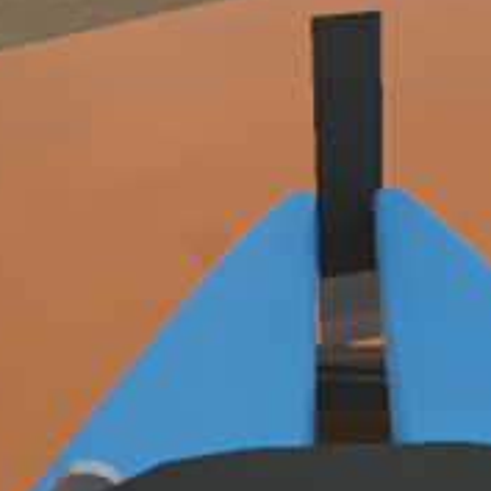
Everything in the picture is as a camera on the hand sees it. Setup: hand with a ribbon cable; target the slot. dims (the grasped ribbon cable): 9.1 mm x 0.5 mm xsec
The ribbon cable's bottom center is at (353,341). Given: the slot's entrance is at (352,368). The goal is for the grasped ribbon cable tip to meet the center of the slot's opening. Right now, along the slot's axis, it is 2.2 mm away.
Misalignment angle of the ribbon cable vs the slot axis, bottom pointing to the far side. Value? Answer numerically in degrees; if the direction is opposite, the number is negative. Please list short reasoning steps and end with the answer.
Bottom at (353,341)
30 mm back along its center line: (348,129)
If it were straight, that would be at (345,134)
The difference has a component of 6.3 px to the far side
At about 2.9 px/mm, that's 6.3 / 2.9 = 2.2 mm
Its back end leans asin(2.2 / 30) = 4° that way, so its bottom points to the near side
Answer: -4
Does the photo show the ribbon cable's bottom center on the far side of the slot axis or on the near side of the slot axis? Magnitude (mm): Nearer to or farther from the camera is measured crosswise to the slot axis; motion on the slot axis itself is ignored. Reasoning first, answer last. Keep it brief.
Bottom at (353,341), slot at (352,368)
Gap along the axis ≈ 2.2 mm
Pushed straight in, it lands at (353,355)
Its miss has a component of 13.0 px to the far side
Scale that way ≈ 4.18 px/mm
Offset = 13.0 / 4.18 = 3.1 mm
Answer: 3.1 mm to the far side
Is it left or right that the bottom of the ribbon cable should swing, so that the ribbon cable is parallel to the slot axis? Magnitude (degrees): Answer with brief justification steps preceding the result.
Bottom at (353,341)
30 mm back along its center line: (348,129)
If it were straight, that would be at (345,134)
The difference has a component of 3.0 px right
At about 7.93 px/mm, that's 3.0 / 7.93 = 0.4 mm
Its back end leans asin(0.4 / 30) = 1° that way, so its bottom points left
Answer: 1 degree right
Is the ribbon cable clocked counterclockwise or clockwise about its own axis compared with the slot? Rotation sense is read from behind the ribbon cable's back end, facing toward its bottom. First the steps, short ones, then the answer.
Across its bottom, its midline runs from (320,347) to (384,335)
Matched to the slot, that would run from (319,340) to (386,342)
So it's rolled about 24° counterclockwise
Answer: Counterclockwise
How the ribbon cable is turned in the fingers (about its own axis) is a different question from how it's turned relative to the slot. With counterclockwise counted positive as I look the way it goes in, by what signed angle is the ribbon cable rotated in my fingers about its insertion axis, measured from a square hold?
19°
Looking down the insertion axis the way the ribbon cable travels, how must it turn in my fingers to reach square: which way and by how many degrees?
Clockwise, 19 degrees
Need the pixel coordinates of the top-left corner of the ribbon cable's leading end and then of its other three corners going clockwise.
(320,346), (383,334), (385,336), (321,348)
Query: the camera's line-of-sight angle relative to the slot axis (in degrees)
56
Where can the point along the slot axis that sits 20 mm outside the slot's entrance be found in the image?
(348,233)
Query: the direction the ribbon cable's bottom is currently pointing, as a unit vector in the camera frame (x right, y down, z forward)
[0.02, 0.96, 0.29]
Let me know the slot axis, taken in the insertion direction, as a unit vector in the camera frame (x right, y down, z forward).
[0.04, 0.93, 0.36]
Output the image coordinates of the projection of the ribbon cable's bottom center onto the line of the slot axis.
(352,354)
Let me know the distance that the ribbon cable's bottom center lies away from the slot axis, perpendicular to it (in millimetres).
3.1
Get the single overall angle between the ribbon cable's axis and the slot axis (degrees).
4
